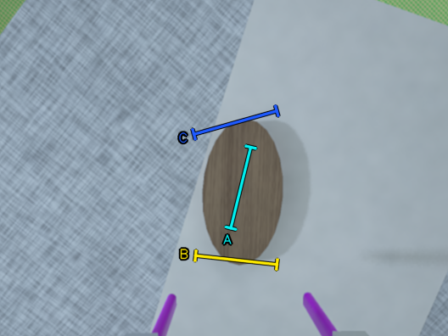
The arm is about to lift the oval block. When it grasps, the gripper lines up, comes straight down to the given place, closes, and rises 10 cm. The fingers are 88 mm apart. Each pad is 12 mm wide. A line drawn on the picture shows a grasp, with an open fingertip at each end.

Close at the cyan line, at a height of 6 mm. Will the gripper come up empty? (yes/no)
yes
